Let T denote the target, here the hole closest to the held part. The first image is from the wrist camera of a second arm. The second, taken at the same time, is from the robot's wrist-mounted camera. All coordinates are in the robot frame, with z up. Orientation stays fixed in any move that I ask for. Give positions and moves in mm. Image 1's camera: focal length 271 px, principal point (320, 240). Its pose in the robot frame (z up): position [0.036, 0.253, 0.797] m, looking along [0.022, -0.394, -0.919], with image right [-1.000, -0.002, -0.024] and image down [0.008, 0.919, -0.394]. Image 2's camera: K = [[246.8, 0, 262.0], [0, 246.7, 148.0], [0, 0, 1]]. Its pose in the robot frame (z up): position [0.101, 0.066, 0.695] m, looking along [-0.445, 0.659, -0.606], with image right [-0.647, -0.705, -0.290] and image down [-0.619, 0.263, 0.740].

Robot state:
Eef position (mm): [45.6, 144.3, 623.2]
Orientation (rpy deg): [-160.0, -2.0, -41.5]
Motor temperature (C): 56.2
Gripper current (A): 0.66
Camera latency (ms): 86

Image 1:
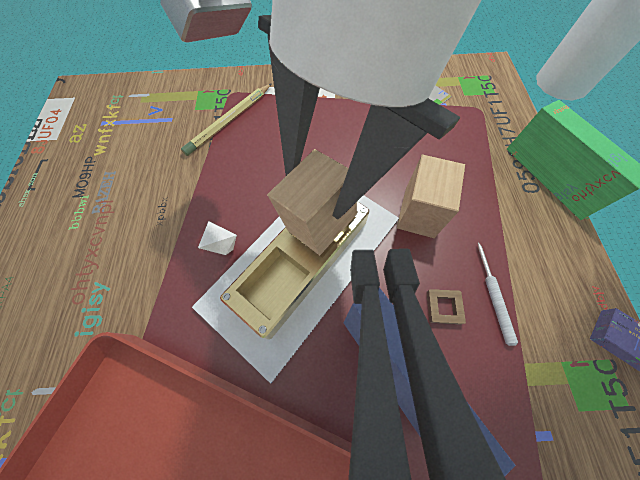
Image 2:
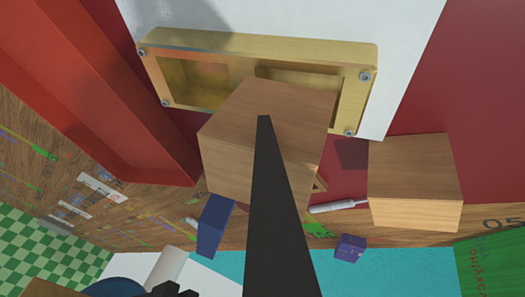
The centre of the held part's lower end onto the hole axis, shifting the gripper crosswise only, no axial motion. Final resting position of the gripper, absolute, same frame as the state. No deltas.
[45.2, 141.1, 623.2]
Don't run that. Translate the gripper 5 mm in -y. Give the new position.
[45.6, 139.3, 623.2]
